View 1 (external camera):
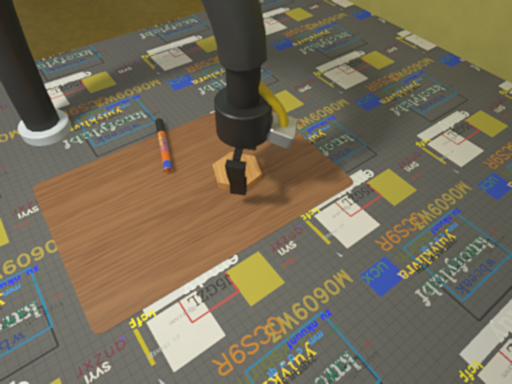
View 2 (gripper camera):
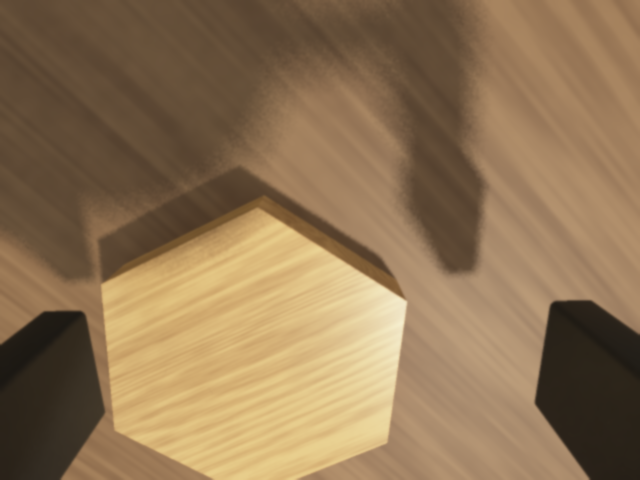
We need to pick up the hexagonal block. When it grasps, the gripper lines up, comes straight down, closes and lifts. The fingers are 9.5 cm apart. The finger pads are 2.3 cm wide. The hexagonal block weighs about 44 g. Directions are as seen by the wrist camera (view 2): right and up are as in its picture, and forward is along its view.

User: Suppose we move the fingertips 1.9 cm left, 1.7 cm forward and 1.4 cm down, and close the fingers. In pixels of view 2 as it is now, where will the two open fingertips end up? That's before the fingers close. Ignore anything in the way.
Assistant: [57, 398] and [431, 390]

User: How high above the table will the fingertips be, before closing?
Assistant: 2.1 cm

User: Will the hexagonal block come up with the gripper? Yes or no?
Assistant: No
